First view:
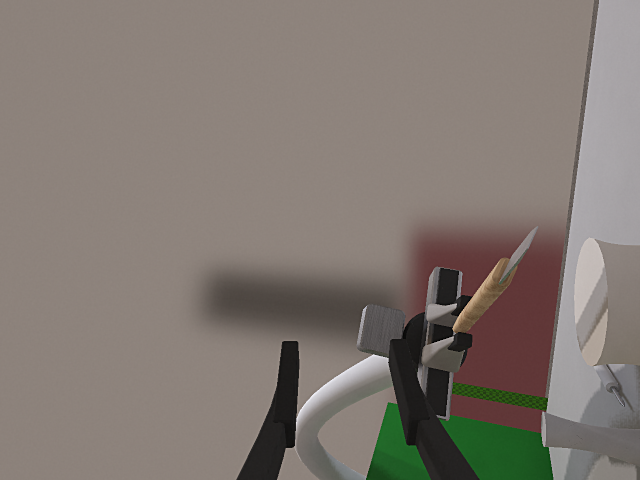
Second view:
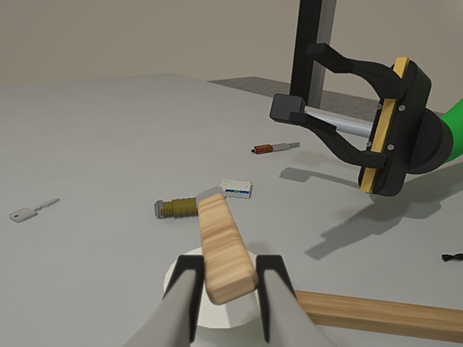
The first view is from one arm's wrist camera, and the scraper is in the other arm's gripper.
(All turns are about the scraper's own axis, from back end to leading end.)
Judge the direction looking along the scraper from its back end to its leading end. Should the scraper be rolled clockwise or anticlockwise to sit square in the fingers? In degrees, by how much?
clockwise, 21 degrees
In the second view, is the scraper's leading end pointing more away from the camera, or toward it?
away
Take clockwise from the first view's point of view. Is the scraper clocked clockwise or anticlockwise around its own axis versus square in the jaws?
clockwise
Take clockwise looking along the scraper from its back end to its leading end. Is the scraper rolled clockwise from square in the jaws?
no
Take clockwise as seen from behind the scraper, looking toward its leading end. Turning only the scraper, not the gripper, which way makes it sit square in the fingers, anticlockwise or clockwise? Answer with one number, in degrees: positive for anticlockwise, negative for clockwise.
-21
